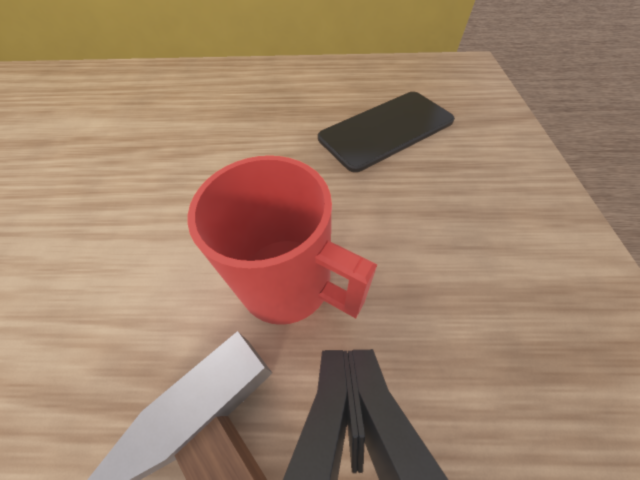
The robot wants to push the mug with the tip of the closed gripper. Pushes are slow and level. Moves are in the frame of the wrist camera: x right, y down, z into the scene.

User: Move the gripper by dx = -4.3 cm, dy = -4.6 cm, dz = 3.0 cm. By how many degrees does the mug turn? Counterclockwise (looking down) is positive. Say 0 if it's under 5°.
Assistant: -30

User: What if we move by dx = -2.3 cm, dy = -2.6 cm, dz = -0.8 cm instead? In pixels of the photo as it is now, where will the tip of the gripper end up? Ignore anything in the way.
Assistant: (298, 315)

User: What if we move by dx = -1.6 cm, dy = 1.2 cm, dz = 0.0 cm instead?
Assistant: (313, 390)
